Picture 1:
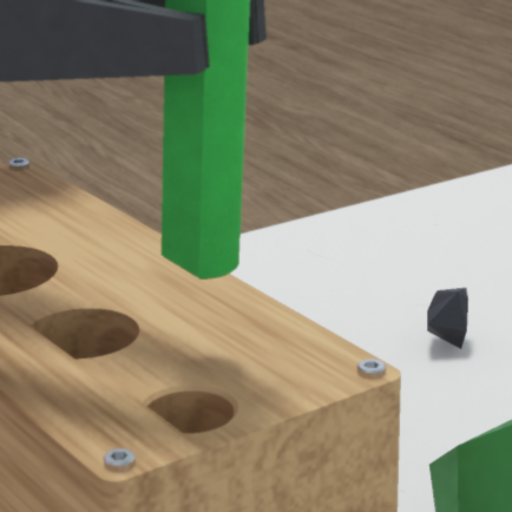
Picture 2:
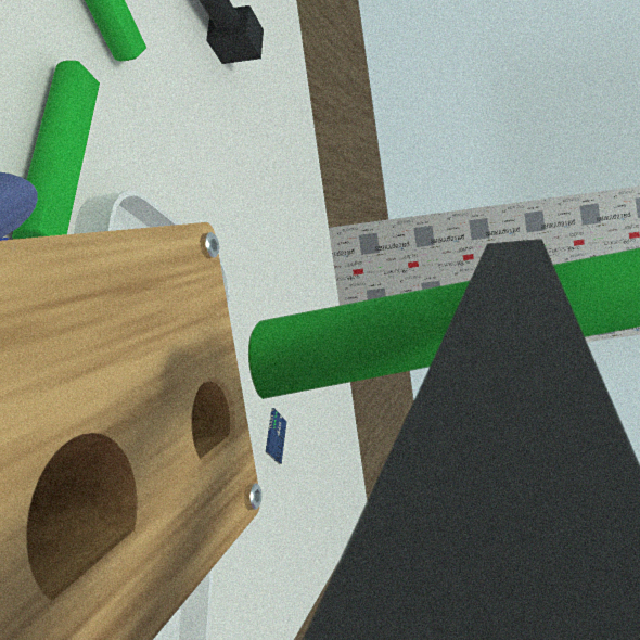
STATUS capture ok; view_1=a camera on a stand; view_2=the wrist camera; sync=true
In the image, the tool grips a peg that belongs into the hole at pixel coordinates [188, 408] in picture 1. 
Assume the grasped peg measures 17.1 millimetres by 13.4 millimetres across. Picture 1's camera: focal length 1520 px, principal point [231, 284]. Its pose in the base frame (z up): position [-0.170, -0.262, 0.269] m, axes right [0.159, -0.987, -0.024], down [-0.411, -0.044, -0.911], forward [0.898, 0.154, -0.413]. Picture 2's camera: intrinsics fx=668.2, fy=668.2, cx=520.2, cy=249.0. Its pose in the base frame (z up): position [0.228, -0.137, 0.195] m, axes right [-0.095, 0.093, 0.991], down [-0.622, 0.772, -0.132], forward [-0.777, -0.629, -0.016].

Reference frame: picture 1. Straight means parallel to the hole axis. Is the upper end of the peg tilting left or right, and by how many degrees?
Right, 3 degrees
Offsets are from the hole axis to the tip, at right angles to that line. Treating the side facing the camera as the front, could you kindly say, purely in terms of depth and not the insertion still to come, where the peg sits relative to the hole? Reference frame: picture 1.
Behind it
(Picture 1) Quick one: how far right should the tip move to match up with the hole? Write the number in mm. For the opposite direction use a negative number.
-3
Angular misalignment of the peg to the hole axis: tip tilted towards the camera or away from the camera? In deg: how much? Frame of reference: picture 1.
1° towards
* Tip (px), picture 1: [198, 264]
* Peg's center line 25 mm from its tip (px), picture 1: [201, 151]
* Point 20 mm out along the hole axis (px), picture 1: [185, 319]
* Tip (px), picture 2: [266, 364]
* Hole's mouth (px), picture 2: [214, 422]
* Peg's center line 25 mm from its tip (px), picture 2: [392, 339]
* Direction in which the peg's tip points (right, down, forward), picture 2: [-0.98, 0.19, 0.00]
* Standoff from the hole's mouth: 21 mm
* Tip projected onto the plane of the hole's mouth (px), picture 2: [158, 378]
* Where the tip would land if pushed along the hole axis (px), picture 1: [201, 354]
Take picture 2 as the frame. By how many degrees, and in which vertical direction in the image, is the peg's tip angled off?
3° down
